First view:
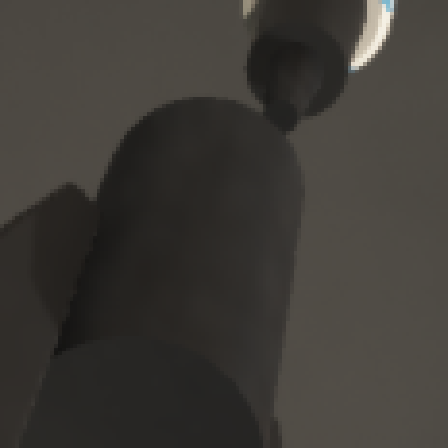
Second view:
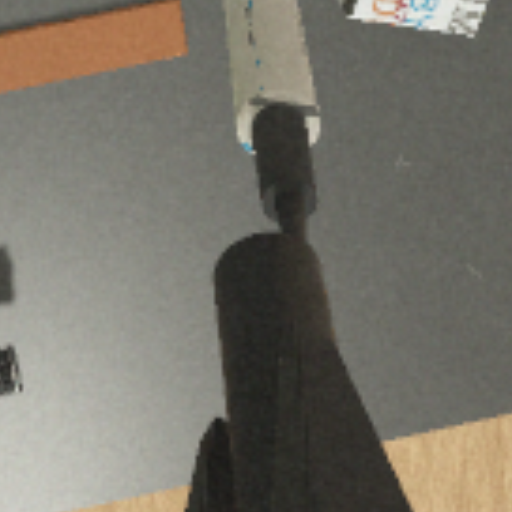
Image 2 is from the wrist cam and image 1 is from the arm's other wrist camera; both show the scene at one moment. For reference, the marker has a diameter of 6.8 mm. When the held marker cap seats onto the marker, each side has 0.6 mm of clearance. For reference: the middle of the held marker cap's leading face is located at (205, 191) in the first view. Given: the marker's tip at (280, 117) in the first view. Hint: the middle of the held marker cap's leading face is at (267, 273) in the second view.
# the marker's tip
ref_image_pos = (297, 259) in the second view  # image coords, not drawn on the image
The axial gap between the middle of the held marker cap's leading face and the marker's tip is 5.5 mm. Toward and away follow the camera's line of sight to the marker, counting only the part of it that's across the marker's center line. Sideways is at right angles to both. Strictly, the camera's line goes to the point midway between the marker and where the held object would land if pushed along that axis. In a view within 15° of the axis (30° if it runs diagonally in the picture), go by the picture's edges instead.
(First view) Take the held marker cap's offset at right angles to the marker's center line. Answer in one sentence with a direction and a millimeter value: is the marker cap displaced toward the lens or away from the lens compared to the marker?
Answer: It is displaced 4 mm away from the lens.

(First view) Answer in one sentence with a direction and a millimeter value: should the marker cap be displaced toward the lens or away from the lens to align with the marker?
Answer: It should be displaced 4 mm toward the lens.

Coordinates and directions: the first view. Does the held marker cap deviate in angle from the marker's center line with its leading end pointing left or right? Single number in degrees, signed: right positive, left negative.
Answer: -2

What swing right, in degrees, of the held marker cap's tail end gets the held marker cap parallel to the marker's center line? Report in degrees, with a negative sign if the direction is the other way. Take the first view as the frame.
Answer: -2

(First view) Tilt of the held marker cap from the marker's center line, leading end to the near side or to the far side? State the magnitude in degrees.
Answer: far side, 2°

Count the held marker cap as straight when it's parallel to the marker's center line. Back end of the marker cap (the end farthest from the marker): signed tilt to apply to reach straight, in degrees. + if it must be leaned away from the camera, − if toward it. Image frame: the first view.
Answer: 2°
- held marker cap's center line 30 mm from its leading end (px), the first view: (146, 403)
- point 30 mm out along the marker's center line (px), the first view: (216, 310)
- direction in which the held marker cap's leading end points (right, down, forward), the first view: [-0.06, -0.15, 0.99]
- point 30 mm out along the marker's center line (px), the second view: (329, 476)
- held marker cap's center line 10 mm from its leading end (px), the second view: (277, 343)
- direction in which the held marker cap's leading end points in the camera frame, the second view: [-0.07, -0.48, 0.87]
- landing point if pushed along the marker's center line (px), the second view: (263, 239)
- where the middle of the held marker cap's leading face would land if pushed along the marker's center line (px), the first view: (217, 160)
